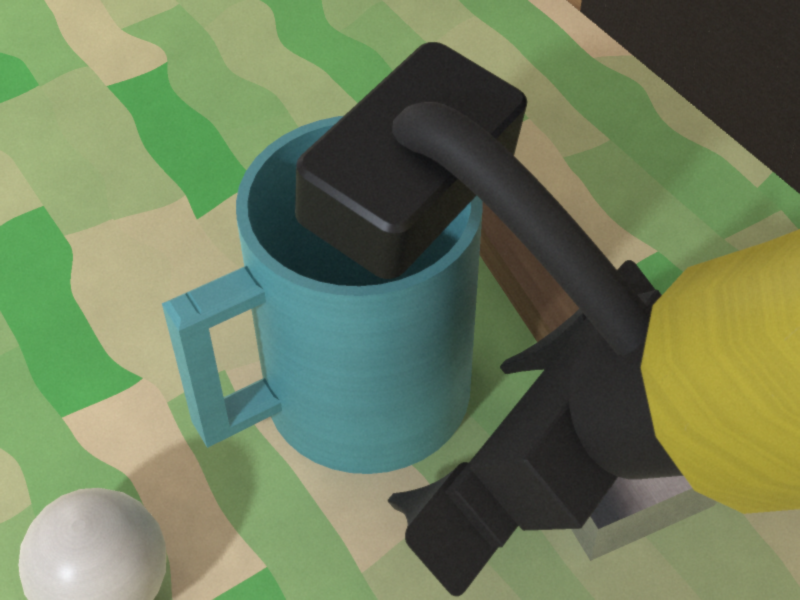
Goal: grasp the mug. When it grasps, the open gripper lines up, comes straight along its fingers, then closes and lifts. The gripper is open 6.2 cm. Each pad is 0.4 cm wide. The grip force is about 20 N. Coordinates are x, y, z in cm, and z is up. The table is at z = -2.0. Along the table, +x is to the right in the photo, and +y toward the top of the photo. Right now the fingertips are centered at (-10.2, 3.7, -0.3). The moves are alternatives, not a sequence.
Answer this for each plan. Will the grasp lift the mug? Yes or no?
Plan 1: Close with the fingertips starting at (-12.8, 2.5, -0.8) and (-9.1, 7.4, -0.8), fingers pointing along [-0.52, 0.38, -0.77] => No
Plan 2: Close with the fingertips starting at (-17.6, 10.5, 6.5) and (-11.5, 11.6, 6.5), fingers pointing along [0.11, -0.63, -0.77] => No
